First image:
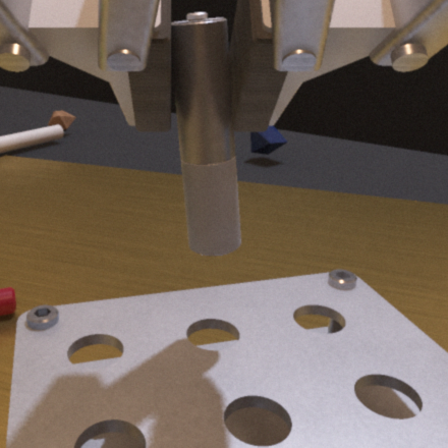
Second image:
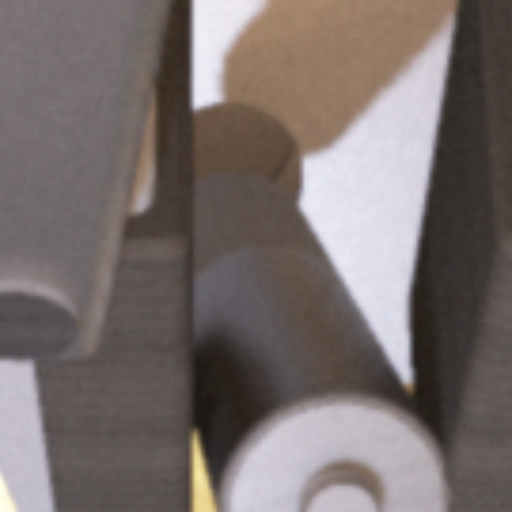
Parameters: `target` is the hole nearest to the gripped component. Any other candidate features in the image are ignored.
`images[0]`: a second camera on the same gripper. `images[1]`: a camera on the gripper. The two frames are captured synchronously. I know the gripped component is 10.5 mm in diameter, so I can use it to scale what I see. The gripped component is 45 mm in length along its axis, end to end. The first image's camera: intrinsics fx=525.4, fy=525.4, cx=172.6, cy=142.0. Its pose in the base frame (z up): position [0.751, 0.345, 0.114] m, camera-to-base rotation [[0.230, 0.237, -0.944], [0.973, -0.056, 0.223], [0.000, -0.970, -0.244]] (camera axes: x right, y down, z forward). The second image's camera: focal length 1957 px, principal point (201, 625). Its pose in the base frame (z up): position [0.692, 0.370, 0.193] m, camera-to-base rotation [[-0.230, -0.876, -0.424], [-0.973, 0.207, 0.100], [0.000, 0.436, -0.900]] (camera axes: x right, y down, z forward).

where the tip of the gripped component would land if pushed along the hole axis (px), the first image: (213, 333)
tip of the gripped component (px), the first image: (215, 244)
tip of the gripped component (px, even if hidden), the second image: (231, 251)
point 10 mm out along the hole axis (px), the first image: (213, 290)
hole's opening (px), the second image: (228, 178)
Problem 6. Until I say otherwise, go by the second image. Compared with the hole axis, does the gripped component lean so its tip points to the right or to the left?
left
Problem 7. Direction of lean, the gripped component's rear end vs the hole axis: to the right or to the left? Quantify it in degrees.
right, 5°
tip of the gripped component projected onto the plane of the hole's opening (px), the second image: (227, 179)
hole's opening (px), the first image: (213, 333)
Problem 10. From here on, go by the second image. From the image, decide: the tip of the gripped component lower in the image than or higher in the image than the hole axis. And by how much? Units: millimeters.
lower, 0.1 mm
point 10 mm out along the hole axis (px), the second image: (230, 212)
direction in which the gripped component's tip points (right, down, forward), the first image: [0.09, 0.96, 0.25]
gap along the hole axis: 20.1 mm
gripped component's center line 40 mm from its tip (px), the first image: (199, 42)
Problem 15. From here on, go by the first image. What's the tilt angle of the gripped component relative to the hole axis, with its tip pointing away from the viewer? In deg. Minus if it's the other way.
1
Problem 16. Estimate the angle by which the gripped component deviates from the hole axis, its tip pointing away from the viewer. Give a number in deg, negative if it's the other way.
1
